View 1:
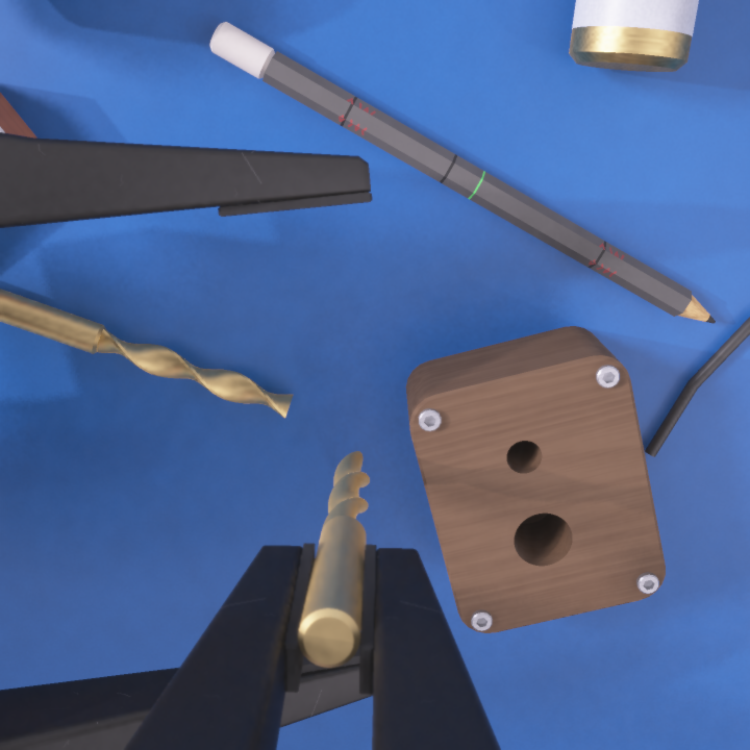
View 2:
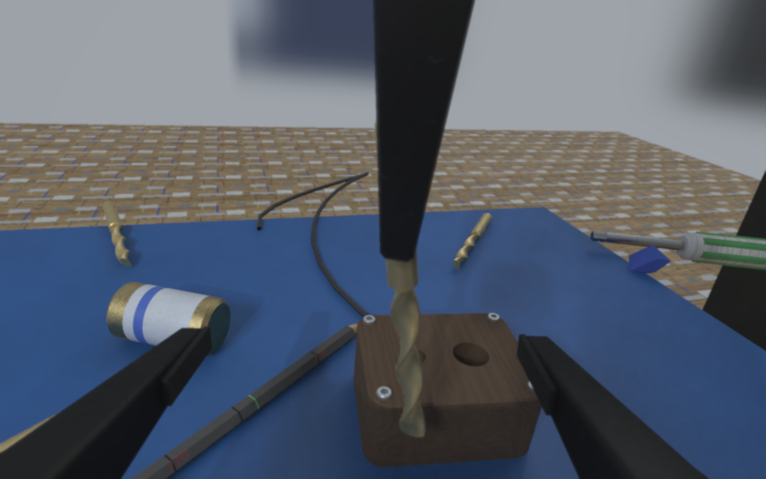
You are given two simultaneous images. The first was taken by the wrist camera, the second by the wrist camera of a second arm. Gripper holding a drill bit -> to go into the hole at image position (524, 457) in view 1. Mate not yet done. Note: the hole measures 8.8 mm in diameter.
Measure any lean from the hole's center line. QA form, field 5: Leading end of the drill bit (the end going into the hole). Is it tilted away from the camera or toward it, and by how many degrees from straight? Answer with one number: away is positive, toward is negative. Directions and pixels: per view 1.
8.9°
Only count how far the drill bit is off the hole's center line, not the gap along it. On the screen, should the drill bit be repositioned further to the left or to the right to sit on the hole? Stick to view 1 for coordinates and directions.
It should be repositioned further to the right.
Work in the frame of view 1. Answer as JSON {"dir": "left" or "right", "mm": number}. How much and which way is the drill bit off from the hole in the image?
{"dir": "left", "mm": 41.4}
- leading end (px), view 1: (353, 466)
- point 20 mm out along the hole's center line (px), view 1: (538, 490)
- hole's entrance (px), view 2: (415, 355)
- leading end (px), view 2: (412, 431)
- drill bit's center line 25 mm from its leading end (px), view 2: (408, 368)
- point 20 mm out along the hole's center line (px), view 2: (420, 314)
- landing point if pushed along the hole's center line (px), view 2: (410, 441)
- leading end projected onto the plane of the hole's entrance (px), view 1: (354, 459)
